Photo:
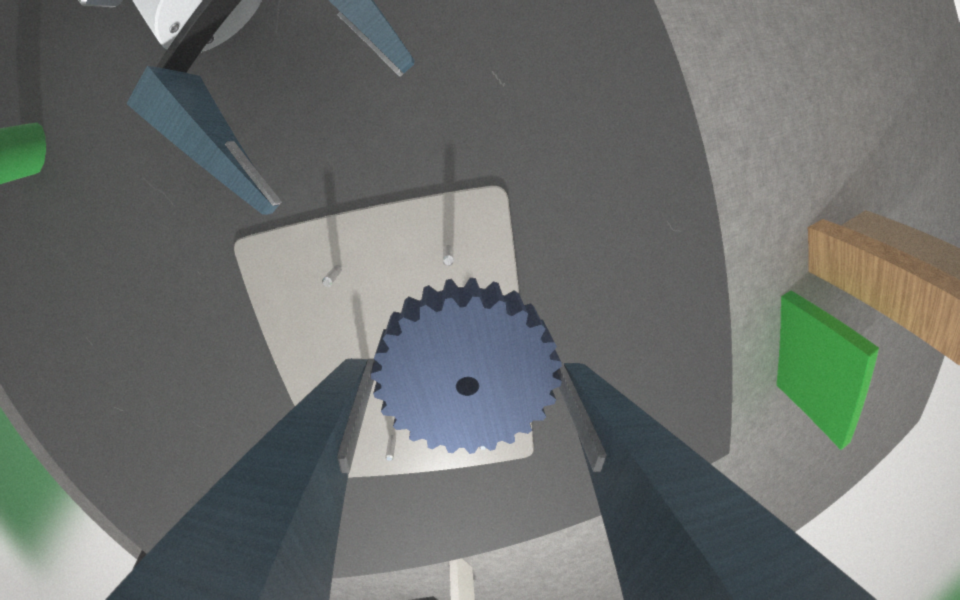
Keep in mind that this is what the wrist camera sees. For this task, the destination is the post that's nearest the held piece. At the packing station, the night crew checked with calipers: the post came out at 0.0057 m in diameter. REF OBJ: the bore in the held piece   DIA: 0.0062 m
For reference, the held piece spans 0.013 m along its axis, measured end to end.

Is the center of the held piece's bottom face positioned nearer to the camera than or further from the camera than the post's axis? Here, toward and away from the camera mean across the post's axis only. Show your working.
Leading end at (465, 359), post at (448, 261)
Gap along the axis ≈ 90.2 mm
Pushed straight on, it lands at (458, 262)
Its miss has a component of 1.5 px further from the camera
Scale that way ≈ 1.89 px/mm
Offset = 1.5 / 1.89 = 0.8 mm
Answer: Further
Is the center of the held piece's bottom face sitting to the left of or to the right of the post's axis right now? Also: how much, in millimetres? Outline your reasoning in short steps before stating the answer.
Leading end at (465, 359), post at (448, 261)
Gap along the axis ≈ 90.2 mm
Pushed straight on, it lands at (458, 262)
Its miss has a component of 10.5 px to the right
Scale that way ≈ 1.99 px/mm
Offset = 10.5 / 1.99 = 5.3 mm
Answer: 5.3 mm right
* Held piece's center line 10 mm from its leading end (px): (466, 379)
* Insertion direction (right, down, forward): [-0.07, -0.40, 0.91]
